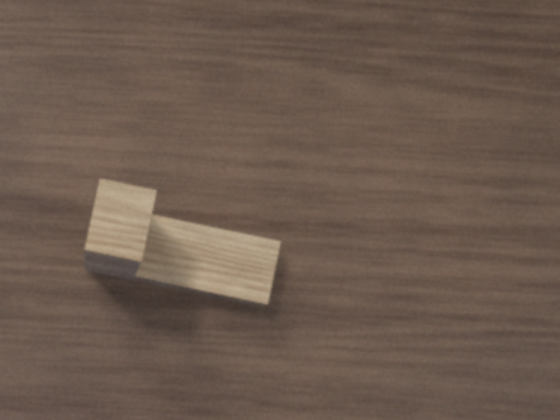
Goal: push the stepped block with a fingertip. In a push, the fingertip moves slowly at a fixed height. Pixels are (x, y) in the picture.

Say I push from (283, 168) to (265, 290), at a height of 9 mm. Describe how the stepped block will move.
It slides, and turns clockwise by about 30° (seen from above).
